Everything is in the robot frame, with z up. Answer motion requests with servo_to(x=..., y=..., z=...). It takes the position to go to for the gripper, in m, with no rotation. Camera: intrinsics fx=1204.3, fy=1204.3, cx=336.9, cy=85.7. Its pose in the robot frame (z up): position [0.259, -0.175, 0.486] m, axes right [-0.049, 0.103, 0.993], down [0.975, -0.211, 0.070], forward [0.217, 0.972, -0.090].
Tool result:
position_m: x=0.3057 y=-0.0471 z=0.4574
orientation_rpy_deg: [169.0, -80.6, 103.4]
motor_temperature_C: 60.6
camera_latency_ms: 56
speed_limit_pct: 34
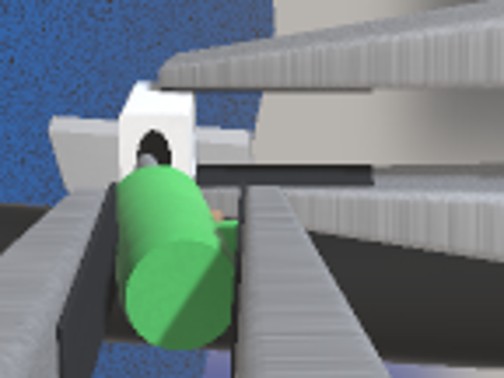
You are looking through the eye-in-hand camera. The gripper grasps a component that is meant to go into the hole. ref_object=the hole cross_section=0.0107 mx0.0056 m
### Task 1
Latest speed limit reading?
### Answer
34%

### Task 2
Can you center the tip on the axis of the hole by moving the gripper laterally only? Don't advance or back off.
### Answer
servo_to(x=0.3091, y=-0.0473, z=0.4564)
